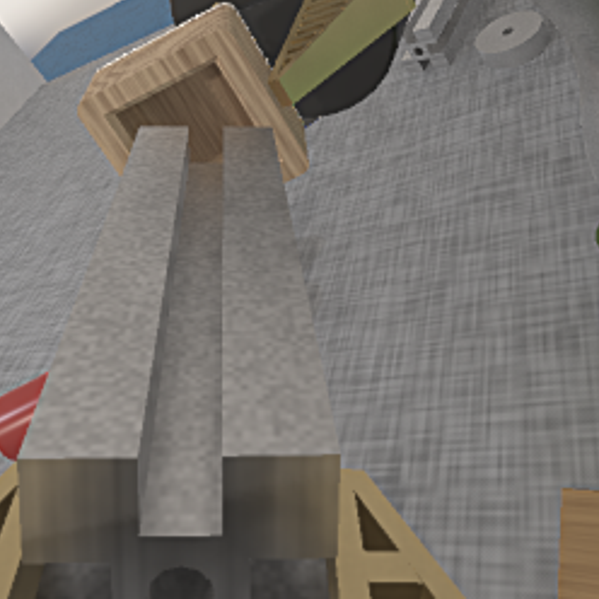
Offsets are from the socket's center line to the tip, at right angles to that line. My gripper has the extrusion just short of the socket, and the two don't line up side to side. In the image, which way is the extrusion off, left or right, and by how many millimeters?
Right, 4.9 mm

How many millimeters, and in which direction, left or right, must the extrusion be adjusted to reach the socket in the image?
4.9 mm, left

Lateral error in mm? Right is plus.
4.9 mm

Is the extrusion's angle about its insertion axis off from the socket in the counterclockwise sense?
No.

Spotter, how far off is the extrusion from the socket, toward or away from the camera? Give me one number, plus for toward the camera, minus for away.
+4.2 mm

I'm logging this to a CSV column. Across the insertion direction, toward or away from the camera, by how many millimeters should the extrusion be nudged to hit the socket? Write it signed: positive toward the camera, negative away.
-4.2

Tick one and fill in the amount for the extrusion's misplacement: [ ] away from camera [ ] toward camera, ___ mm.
Toward camera, 4.2 mm

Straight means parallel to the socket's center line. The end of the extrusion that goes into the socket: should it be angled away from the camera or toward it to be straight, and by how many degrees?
Toward the camera, 10°

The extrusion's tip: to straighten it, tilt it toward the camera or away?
Toward, by 10°.

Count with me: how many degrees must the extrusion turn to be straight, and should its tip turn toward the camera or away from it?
10 degrees, toward the camera.
